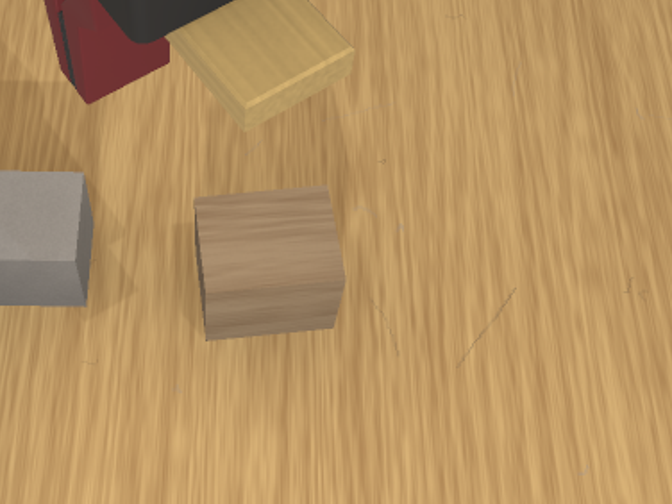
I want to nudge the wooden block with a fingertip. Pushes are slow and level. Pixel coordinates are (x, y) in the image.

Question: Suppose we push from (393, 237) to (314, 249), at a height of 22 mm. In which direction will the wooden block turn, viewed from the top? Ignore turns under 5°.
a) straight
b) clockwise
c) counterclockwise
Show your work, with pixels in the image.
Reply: In the image, it goes mostly left.
The center of mass is at (265, 264). Projected to the push's height, it's at (266, 255).
The push's line passes through the center of mass.
Pushing left, through the center of mass, slides it with almost no turn.
Answer: a
